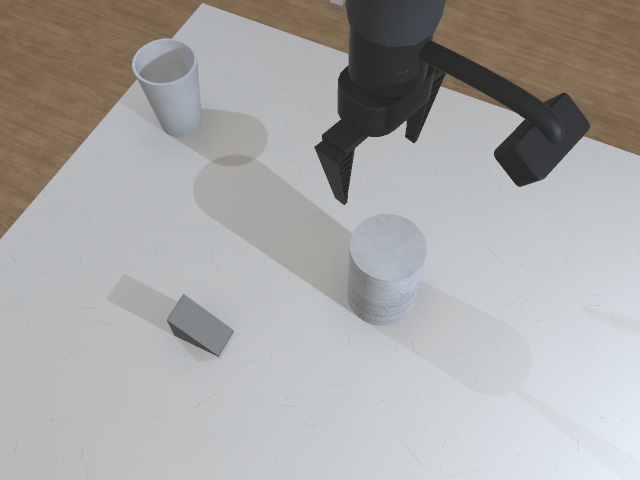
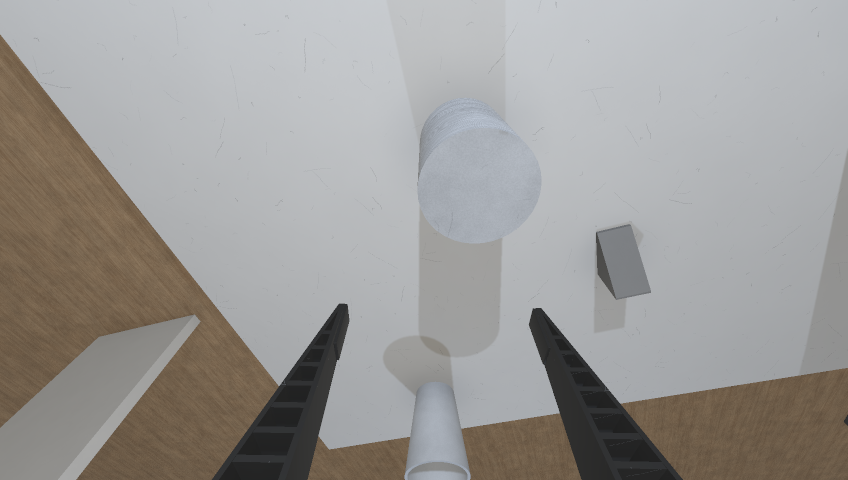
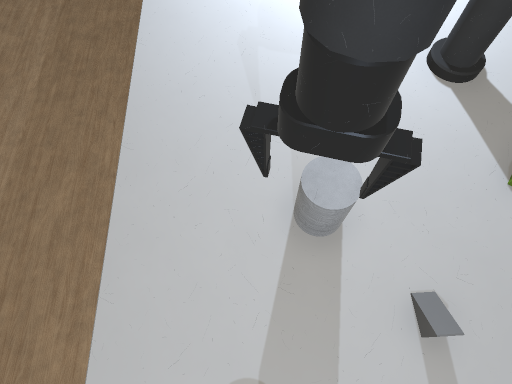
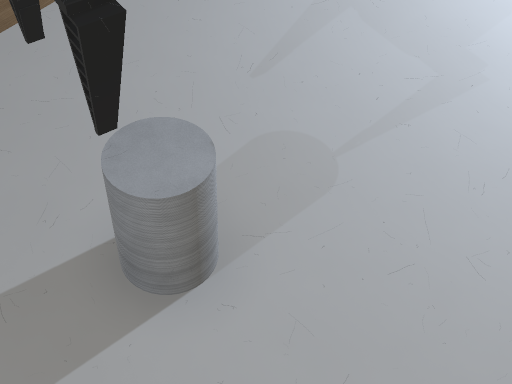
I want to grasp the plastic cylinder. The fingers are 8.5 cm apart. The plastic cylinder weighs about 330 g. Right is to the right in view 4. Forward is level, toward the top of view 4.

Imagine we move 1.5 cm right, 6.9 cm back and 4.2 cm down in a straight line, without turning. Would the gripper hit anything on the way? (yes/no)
no
